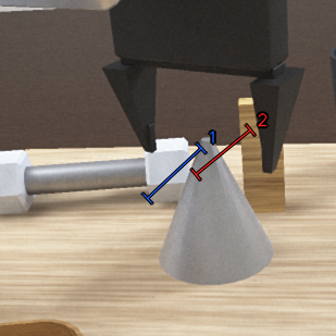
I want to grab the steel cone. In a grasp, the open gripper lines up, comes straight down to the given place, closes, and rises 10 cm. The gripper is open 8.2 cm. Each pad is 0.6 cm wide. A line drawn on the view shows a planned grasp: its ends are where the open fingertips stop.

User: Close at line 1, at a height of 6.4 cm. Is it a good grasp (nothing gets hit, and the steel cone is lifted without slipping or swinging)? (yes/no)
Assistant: no
